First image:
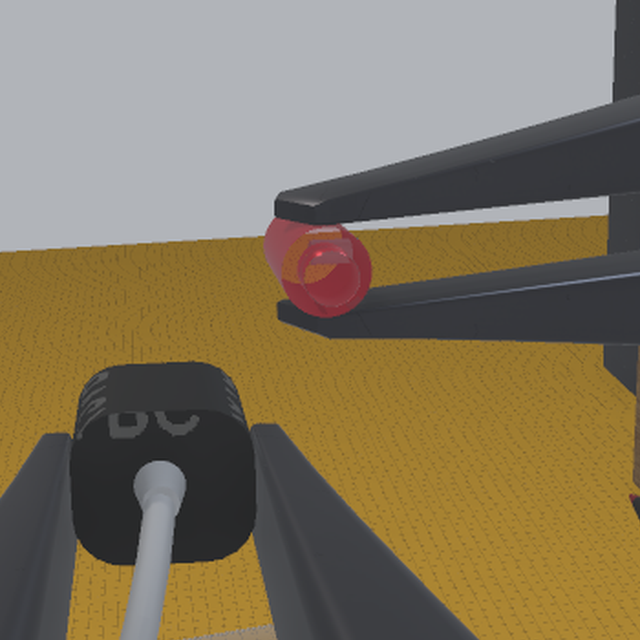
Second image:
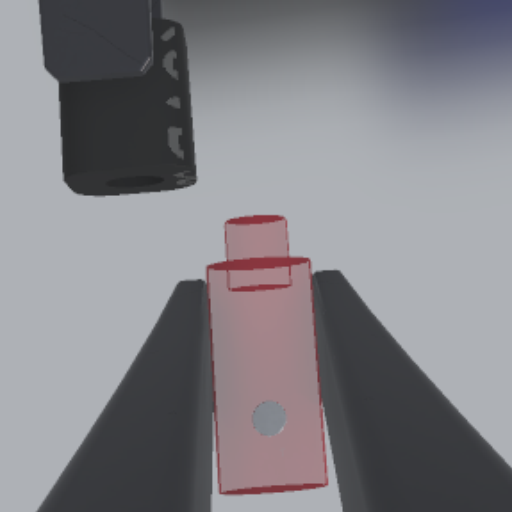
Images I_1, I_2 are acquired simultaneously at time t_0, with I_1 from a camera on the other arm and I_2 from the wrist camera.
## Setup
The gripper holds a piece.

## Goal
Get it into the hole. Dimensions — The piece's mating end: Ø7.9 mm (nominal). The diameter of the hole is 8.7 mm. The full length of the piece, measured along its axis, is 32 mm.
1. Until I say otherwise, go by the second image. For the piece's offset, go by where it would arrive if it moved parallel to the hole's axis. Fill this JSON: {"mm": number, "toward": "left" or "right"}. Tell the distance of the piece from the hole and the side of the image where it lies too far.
{"mm": 15.9, "toward": "right"}
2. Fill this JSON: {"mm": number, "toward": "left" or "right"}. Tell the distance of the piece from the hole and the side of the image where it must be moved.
{"mm": 15.9, "toward": "left"}
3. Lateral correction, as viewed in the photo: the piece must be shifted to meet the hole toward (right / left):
Left
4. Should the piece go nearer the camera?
No
